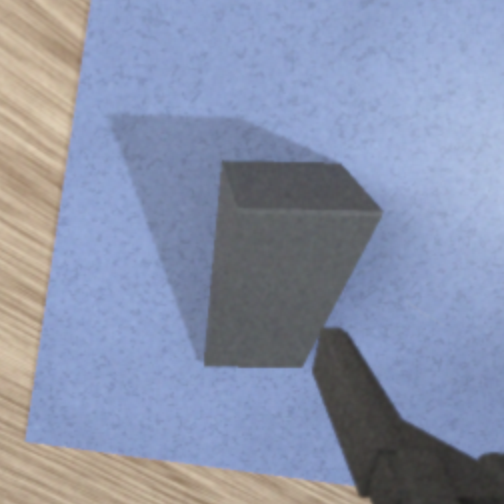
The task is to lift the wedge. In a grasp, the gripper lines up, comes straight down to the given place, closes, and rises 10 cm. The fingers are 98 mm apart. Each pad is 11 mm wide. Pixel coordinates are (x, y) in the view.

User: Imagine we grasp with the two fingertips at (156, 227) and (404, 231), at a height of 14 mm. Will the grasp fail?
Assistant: No
